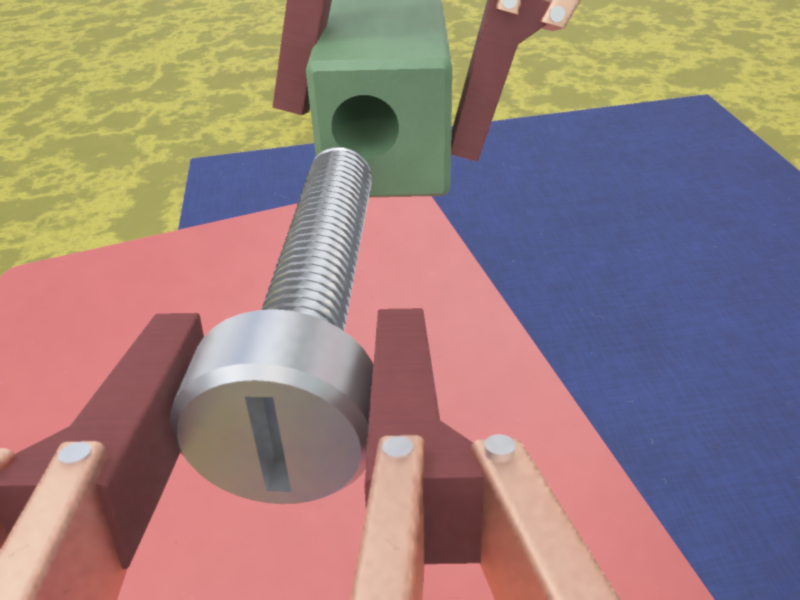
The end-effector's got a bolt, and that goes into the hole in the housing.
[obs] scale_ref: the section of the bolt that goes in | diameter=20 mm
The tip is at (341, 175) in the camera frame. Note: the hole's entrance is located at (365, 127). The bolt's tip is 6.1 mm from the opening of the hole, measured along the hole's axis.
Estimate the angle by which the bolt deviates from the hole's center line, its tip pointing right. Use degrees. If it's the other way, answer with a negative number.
2.9

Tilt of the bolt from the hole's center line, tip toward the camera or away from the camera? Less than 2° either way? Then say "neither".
neither

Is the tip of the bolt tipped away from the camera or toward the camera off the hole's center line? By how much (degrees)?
1.0° away

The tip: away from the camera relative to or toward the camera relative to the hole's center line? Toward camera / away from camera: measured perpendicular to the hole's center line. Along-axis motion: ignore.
away

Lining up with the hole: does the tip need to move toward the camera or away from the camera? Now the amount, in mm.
14 mm toward
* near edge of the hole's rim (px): (369, 95)
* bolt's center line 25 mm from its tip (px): (330, 215)
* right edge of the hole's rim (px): (398, 132)
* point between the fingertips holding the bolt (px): (292, 346)
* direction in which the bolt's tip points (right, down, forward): [0.04, -0.60, 0.80]
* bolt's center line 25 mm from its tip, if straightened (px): (334, 217)
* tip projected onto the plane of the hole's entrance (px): (342, 165)
